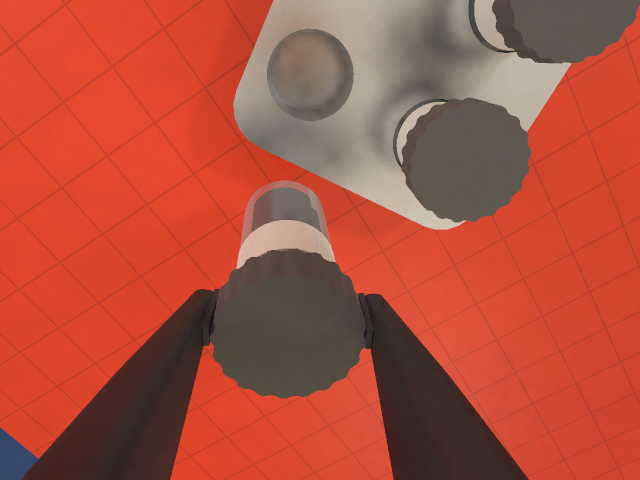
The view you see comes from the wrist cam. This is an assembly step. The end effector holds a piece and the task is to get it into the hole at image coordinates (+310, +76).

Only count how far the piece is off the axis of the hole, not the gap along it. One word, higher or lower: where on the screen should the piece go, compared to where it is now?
higher
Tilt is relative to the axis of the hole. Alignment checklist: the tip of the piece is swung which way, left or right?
left
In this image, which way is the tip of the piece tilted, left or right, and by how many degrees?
Left, 2 degrees
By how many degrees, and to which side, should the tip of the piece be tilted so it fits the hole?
2° to the right
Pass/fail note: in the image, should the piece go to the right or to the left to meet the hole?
To the right
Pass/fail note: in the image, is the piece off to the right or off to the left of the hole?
Off to the left
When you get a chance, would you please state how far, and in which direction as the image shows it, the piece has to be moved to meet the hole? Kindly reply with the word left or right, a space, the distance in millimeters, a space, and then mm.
right 8.5 mm
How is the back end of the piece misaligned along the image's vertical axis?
Tilted down
